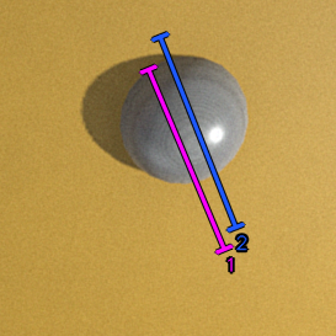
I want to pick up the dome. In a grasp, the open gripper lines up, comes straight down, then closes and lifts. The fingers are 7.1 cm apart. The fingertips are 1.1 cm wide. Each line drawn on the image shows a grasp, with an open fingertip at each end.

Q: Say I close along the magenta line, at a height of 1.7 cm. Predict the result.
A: It slips out of the fingers as they lift.
